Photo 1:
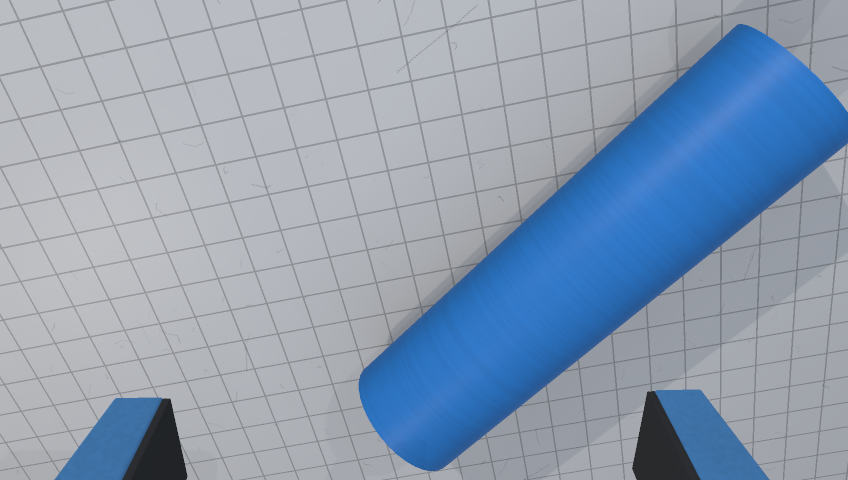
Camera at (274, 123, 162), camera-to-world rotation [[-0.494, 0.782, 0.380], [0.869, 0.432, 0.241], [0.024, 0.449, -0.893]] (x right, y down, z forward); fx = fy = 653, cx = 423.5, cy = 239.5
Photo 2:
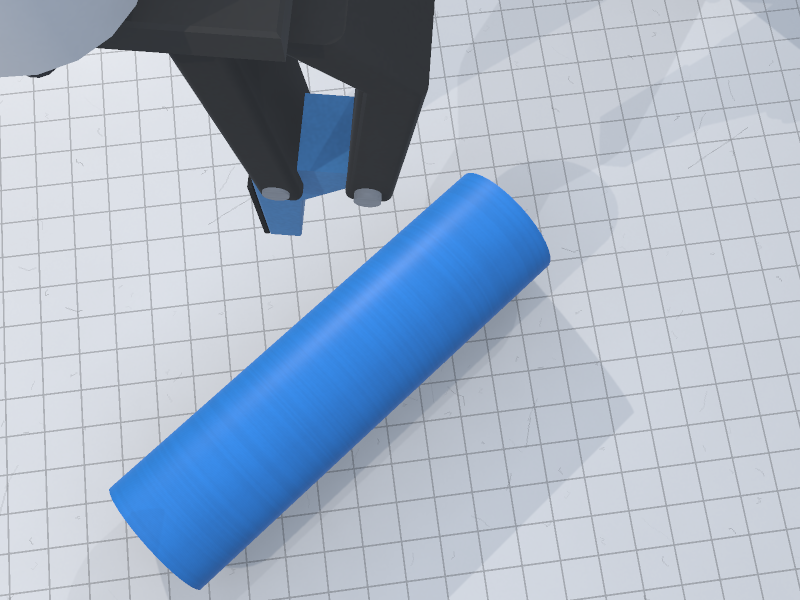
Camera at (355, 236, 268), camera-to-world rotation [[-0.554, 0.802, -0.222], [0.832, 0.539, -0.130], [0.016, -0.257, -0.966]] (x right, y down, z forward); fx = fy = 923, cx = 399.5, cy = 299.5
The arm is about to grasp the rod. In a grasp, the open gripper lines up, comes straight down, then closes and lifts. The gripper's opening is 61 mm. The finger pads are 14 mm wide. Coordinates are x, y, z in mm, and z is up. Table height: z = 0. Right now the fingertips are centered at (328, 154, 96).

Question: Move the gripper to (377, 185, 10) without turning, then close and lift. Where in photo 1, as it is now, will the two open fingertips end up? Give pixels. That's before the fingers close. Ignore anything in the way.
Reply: (317, 373) and (526, 370)

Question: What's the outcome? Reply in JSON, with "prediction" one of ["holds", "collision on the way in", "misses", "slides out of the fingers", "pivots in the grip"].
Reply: {"prediction": "collision on the way in"}
